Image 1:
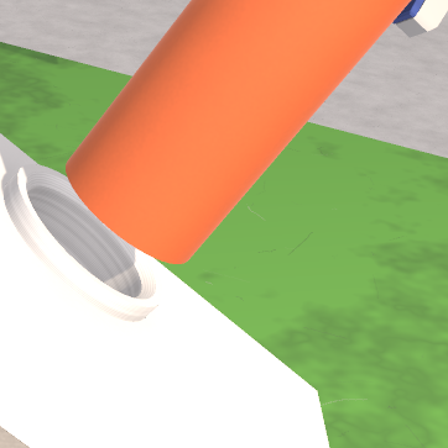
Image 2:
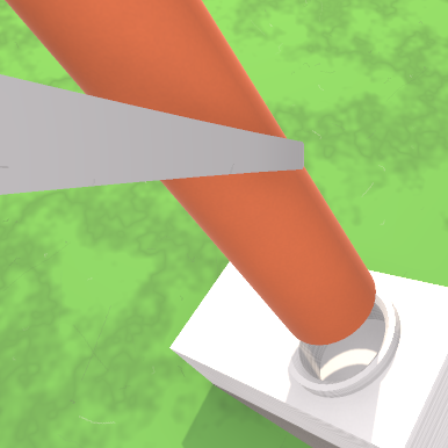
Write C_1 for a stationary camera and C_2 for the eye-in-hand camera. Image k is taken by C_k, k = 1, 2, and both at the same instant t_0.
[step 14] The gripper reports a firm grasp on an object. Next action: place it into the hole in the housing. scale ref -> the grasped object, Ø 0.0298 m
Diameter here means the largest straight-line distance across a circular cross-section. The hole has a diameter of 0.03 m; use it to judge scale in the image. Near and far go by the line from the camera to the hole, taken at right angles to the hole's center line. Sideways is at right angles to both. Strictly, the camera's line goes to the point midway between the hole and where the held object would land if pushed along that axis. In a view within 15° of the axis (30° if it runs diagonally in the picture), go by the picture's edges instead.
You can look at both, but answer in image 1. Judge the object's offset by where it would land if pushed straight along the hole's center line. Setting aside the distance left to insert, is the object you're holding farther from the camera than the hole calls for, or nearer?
Nearer
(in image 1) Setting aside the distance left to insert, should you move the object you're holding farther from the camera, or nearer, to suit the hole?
Farther
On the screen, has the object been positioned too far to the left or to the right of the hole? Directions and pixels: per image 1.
It has been positioned too far to the right.
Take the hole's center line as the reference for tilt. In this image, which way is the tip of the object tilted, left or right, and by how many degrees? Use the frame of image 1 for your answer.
Right, 5 degrees
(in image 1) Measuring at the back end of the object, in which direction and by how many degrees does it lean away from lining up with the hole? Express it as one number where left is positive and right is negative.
+5°
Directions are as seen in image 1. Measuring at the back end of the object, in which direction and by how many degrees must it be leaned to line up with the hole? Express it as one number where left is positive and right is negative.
-5°
